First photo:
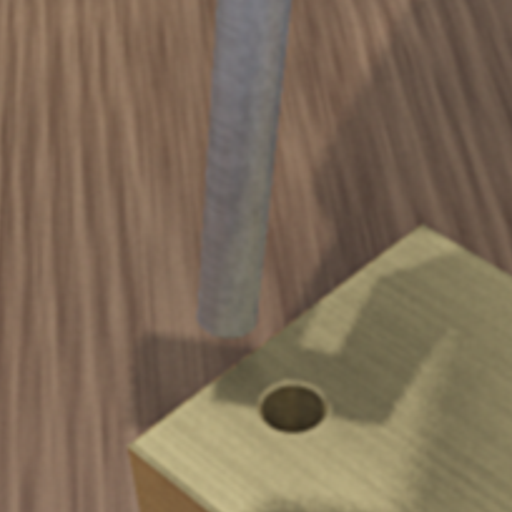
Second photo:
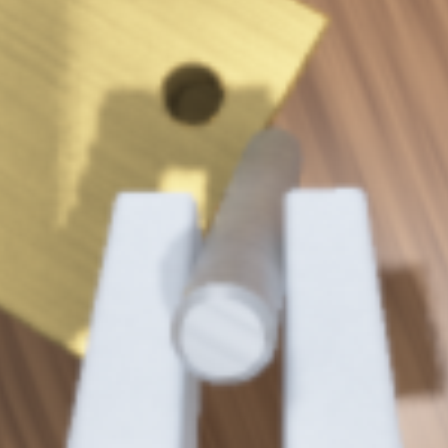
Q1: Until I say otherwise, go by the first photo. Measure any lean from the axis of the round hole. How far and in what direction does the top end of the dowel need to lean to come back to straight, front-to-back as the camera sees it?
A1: 10° toward the camera

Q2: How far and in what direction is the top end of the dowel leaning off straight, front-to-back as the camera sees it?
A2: 10° away from the camera

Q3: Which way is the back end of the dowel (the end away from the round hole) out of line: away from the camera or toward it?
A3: Away from the camera

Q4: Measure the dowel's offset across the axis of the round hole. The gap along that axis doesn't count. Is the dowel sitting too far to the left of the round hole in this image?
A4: Yes

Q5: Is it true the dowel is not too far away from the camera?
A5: No

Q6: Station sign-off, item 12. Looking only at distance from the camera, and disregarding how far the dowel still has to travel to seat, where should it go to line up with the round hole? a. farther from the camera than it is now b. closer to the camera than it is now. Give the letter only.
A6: b

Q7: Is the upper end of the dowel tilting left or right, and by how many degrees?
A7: Right, 7 degrees

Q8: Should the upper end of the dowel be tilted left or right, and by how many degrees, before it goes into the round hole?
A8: Left, 7 degrees

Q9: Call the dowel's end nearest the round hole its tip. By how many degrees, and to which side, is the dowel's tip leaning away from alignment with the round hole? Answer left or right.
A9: 7 degrees, left
